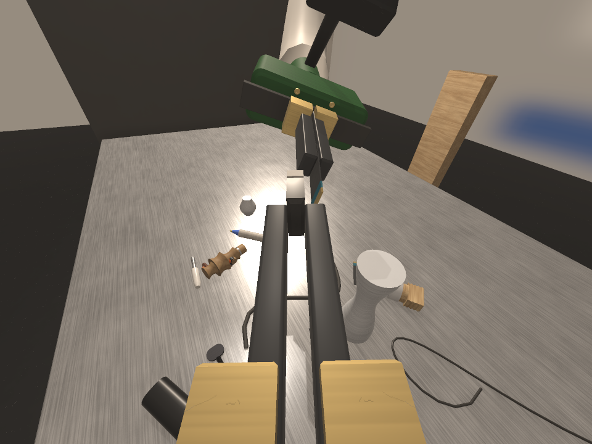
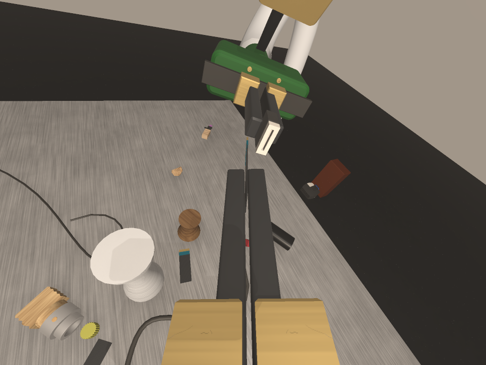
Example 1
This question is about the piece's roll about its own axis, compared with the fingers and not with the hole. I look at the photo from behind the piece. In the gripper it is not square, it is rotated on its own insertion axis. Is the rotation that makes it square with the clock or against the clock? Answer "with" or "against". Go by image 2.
against
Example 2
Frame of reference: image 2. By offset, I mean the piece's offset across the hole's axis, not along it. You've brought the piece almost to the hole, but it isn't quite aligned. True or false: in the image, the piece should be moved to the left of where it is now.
False
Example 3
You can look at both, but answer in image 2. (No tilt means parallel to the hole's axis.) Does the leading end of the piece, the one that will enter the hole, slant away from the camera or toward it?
away
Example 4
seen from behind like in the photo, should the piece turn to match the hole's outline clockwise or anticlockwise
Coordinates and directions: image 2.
clockwise
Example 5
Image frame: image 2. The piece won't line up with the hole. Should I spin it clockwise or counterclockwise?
Spin it 16.1° clockwise.
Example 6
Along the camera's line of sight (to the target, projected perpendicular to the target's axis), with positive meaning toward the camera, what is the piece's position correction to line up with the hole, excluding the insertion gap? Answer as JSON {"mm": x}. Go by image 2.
{"mm": 3.8}
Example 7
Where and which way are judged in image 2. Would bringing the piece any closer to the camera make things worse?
No
